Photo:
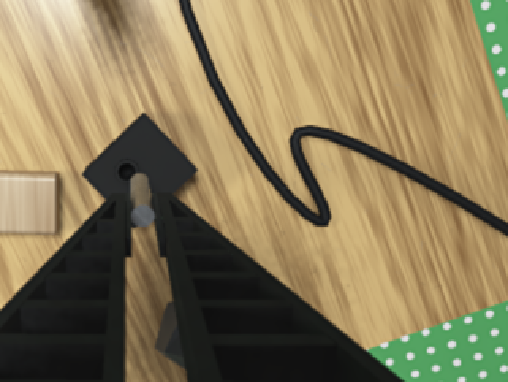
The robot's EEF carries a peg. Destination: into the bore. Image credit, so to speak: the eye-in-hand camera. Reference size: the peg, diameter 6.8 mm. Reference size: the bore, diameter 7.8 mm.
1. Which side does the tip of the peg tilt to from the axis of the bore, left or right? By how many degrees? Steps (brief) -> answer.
Tip at (139, 182)
30 mm back along its center line: (141, 205)
If it were straight, that would be at (140, 197)
The difference has a component of 0.9 px right
At about 3.19 px/mm, that's 0.9 / 3.19 = 0.3 mm
Its back end leans asin(0.3 / 30) = 1° that way, so its tip points left
Answer: left, 1°
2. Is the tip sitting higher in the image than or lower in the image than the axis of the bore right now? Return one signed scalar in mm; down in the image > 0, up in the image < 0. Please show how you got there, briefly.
Tip at (139, 182), bore at (126, 171)
Gap along the axis ≈ 42.5 mm
Pushed straight in, it lands at (137, 166)
Its miss has a component of 5.3 px up in the image
Scale that way ≈ 2.25 px/mm
Offset = 5.3 / 2.25 = 2.4 mm
Answer: -2.4
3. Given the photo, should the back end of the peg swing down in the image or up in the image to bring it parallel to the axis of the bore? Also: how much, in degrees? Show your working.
Tip at (139, 182)
30 mm back along its center line: (141, 205)
If it were straight, that would be at (140, 197)
The difference has a component of 7.6 px down in the image
At about 3.12 px/mm, that's 7.6 / 3.12 = 2.4 mm
Its back end leans asin(2.4 / 30) = 5° that way, so its tip points up in the image
Answer: up, 5°
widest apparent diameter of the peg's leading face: 19 px
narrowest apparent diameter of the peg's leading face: 18 px
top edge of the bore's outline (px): (126, 163)
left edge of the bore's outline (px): (117, 171)
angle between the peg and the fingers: 0°
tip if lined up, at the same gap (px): (126, 188)
